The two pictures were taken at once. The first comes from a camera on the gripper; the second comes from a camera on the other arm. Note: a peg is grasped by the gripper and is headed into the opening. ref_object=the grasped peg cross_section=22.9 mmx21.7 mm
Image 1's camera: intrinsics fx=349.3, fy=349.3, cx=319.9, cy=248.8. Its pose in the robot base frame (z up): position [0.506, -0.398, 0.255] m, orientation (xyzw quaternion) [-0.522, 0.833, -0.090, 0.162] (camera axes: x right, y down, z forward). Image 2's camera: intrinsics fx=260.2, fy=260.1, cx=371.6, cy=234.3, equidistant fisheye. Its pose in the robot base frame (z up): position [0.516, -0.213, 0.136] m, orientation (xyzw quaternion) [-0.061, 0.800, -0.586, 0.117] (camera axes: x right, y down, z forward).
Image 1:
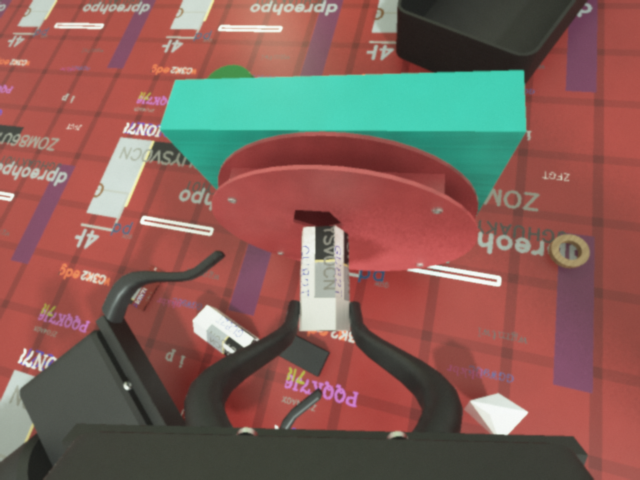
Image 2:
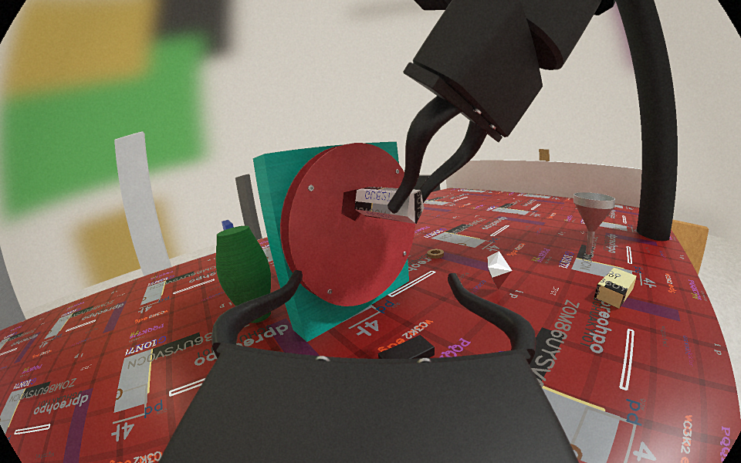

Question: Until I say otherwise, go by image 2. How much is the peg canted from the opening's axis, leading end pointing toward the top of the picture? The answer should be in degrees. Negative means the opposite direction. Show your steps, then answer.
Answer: Leading end at (364, 200)
30 mm back along its center line: (397, 204)
If it were straight, that would be at (394, 202)
The difference has a component of 1.6 px toward the bottom of the picture
At about 1.47 px/mm, that's 1.6 / 1.47 = 1.1 mm
Its back end leans asin(1.1 / 30) = 2° that way, so its leading end points toward the top of the picture
So: 2
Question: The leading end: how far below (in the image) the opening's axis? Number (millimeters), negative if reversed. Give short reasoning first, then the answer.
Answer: Leading end at (364, 200), opening at (353, 204)
Gap along the axis ≈ 7.1 mm
Pushed straight in, it lands at (358, 200)
Its miss has a component of 4.2 px toward the top of the picture
Scale that way ≈ 1.3 px/mm
Offset = 4.2 / 1.3 = 3.2 mm
So: -3.2
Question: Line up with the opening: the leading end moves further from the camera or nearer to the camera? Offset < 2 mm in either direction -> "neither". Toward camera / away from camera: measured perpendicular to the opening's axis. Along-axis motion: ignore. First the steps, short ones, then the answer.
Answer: Image 2: leading end at (364, 200), opening at (353, 204)
Image 1: leading end at (323, 233), opening at (316, 220)
Let g be the gap along the axis, d the offset away from image 2's camera, and s the offset downward in image 2
s ≈ -3.3 mm
In image 2 it looks 7.6 mm out along the axis: 0.64 g + 0.77 d + 0.01 s = 7.6
In image 1 it looks 5.4 mm out along the axis: 0.93 g + 0.37 s = 5.4
Solving: g = 7.1 mm, d = 4.0 mm
So: nearer
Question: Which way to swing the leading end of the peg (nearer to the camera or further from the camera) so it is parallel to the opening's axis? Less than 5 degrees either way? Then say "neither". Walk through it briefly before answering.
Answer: If it were straight, the peg would be seen about 42° from end-on
It's seen about 50° from end-on
Its back end leans 50 - 42 = 8° further from the camera, so its leading end points nearer to the camera
So: further
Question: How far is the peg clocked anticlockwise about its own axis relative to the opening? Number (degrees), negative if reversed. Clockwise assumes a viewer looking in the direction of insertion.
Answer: 1
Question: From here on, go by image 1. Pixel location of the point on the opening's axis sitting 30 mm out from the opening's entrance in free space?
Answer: (307, 280)
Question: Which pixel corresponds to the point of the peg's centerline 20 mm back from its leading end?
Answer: (323, 275)
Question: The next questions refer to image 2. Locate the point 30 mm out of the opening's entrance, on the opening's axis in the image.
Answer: (382, 206)
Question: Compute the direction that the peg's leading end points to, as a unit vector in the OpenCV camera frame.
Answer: [-0.78, -0.16, 0.61]
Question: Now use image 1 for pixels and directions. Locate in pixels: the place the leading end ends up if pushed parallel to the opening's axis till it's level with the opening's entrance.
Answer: (325, 219)
